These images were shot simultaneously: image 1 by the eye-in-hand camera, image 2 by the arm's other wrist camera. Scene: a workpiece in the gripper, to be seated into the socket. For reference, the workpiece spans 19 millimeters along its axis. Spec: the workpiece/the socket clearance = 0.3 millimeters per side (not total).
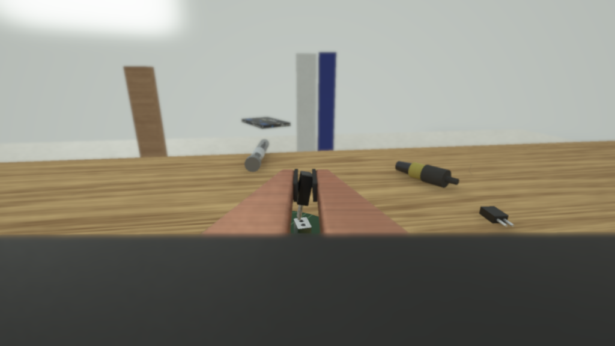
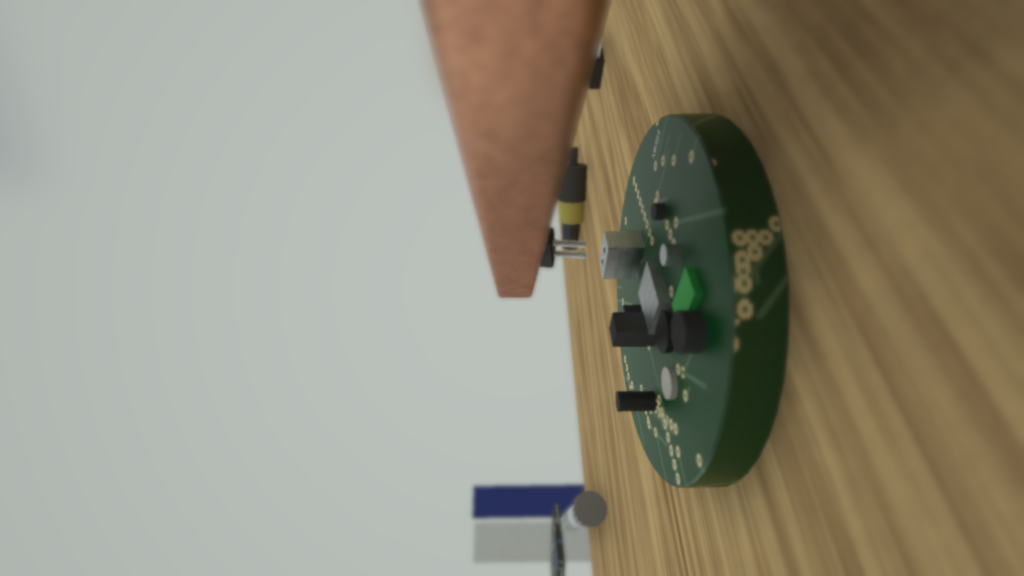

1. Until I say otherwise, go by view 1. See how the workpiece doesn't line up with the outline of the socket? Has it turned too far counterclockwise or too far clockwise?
clockwise

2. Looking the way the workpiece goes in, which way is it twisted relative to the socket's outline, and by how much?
Clockwise, 7°

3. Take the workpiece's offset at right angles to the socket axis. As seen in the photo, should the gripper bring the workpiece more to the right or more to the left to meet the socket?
It should bring it more to the right.

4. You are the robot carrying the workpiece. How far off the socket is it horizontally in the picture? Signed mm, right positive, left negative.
-1.6 mm

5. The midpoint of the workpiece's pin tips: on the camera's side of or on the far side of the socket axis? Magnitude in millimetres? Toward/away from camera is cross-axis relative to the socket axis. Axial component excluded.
camera's side, 4.4 mm

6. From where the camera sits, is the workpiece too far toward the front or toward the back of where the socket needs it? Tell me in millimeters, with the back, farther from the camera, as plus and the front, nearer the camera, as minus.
-4.4 mm

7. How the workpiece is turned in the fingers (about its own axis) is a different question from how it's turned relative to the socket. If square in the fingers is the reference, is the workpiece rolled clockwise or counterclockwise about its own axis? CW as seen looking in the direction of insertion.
counterclockwise

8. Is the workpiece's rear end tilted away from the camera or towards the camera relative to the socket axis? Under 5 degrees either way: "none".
away

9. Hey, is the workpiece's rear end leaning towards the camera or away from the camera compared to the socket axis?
away

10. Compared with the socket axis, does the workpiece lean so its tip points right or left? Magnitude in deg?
left, 11 degrees

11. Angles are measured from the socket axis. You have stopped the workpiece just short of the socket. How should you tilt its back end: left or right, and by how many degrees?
Left, 11°
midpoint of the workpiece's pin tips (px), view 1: (298, 218)
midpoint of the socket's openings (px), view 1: (302, 222)
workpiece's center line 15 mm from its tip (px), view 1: (305, 182)
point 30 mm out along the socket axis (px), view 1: (302, 154)
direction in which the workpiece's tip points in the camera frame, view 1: [-0.18, 0.97, 0.18]
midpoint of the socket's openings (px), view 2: (603, 255)
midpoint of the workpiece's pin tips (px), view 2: (585, 250)
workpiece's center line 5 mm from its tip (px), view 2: (561, 248)
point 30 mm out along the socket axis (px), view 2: (465, 257)
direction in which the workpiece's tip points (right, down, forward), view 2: [0.97, 0.08, -0.21]
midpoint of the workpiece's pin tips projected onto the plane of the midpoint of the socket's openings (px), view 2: (607, 249)
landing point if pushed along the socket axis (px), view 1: (298, 227)

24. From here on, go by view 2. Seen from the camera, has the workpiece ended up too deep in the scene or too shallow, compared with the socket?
Too shallow

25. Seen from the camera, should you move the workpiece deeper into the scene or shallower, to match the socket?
Deeper
